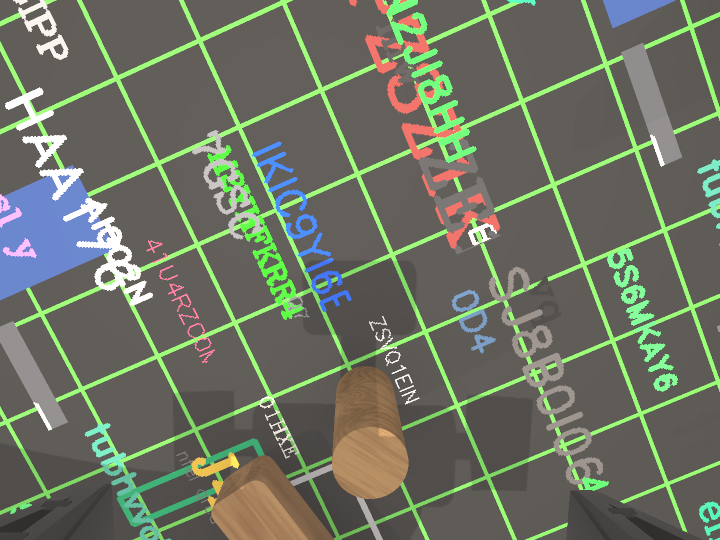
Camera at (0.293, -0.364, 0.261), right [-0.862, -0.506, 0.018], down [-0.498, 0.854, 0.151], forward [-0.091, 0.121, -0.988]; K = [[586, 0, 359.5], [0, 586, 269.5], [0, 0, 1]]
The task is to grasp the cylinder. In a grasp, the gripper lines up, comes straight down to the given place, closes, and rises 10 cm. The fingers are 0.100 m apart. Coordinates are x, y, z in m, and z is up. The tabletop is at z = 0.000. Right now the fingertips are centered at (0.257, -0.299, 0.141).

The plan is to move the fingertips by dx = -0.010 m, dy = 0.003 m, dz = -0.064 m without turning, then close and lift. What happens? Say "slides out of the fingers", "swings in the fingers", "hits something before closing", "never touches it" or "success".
never touches it

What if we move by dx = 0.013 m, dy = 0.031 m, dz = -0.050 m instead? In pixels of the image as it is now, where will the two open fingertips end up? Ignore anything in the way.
(92, 487) and (417, 491)
